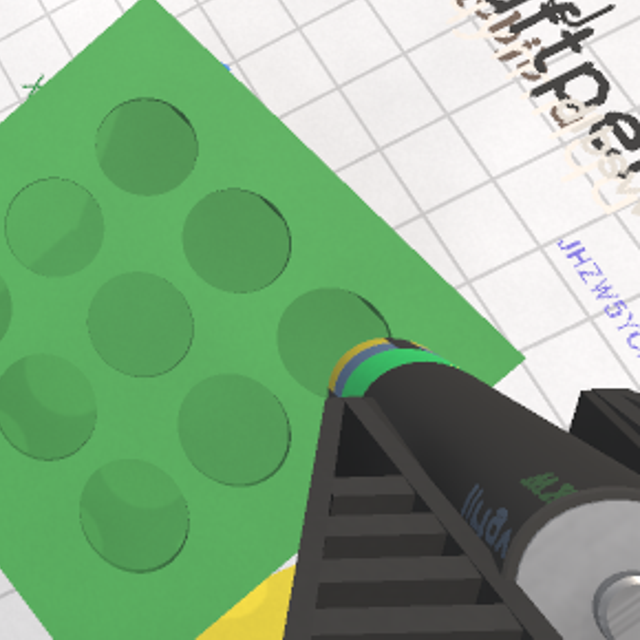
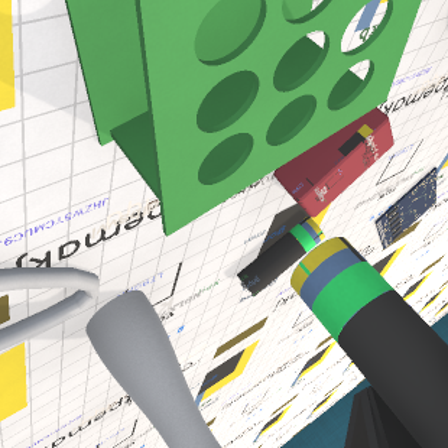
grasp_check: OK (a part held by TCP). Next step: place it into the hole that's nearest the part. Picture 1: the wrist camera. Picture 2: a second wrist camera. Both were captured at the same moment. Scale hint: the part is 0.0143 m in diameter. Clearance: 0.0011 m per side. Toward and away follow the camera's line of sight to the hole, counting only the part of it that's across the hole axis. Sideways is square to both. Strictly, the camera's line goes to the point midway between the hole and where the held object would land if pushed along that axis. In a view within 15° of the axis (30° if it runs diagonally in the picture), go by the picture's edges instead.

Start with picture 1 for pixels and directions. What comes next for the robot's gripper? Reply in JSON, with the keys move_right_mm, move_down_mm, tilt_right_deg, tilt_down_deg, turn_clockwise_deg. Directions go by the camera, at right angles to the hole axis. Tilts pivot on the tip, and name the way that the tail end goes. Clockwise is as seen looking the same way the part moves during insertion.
{"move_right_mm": 1.7, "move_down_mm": -3.7, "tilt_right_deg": 2, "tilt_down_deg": -6, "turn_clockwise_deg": 0}
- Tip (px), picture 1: [393, 399]
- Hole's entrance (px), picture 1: [334, 342]
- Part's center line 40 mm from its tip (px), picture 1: [558, 542]
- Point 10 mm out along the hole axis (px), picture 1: [352, 349]
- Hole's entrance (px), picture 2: [226, 159]
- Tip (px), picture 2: [317, 261]
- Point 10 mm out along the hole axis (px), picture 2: [252, 188]
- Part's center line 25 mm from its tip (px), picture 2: [417, 374]
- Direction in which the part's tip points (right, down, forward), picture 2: [-0.50, -0.56, 0.67]
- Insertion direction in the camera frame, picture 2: [-0.55, -0.60, 0.58]
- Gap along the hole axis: 32.2 mm
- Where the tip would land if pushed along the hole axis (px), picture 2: [220, 153]
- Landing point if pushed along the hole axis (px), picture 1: [325, 367]
